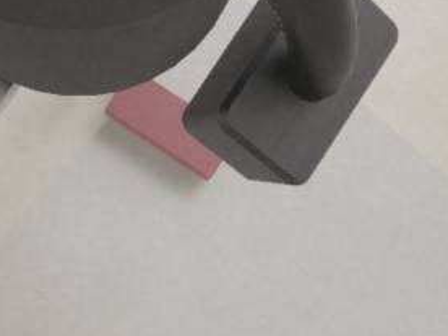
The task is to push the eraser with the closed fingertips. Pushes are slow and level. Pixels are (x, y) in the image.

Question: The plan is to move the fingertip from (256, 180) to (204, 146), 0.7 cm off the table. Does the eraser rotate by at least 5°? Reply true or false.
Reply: false
